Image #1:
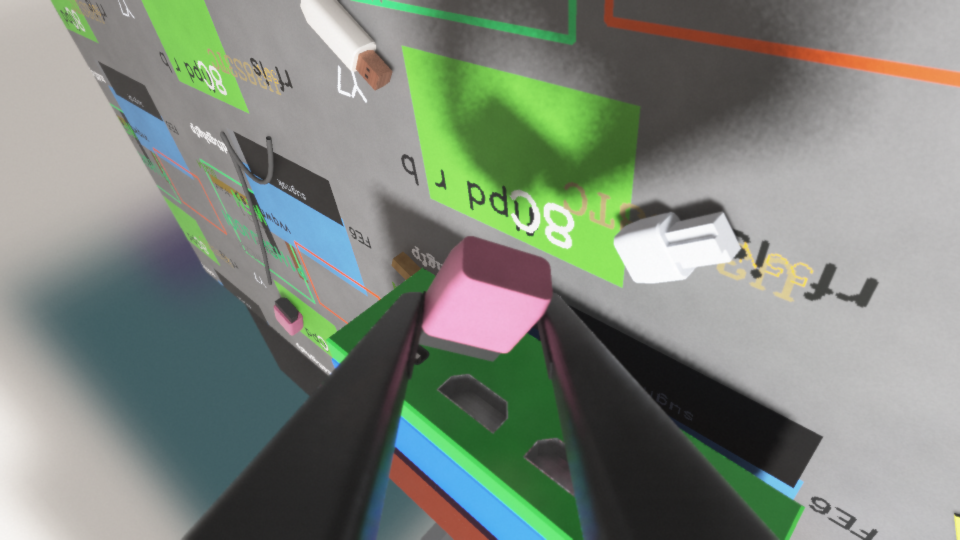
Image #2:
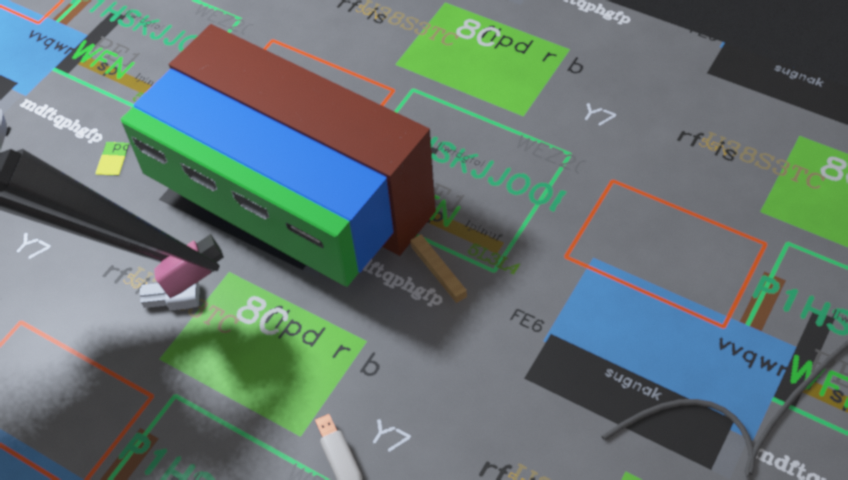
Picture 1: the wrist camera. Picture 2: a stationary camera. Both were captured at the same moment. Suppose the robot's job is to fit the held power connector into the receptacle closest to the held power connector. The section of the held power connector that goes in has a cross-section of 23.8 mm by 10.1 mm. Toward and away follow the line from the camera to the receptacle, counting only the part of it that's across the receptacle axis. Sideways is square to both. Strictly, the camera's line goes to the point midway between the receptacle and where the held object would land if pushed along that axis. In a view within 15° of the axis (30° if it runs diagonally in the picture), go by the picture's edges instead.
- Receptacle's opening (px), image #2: (251, 206)
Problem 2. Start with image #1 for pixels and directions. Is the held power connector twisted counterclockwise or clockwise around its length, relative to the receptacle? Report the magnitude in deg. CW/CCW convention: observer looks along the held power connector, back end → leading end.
42° counterclockwise
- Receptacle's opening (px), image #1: (475, 399)
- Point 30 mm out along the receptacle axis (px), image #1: (469, 341)
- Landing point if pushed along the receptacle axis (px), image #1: (464, 398)
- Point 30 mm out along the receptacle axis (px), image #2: (216, 244)
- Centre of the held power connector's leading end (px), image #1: (455, 338)
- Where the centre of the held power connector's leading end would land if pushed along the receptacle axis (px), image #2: (254, 205)
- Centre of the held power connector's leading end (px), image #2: (217, 246)
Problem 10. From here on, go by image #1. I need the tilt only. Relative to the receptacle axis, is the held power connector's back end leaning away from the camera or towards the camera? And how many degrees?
11° towards
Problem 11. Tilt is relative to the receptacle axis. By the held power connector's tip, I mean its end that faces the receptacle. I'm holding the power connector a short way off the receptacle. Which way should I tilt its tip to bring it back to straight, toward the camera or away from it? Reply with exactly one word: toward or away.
toward
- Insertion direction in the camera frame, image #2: [0.55, -0.70, 0.45]
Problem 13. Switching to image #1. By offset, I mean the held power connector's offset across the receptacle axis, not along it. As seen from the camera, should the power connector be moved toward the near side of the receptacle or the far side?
near
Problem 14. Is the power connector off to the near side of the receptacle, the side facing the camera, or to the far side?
far
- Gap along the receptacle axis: 31.6 mm
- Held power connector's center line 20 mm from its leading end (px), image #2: (186, 267)
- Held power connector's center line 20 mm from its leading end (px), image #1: (483, 301)
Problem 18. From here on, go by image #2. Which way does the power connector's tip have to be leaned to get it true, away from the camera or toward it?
Away
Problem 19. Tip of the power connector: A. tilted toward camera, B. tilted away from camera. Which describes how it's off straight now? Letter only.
A
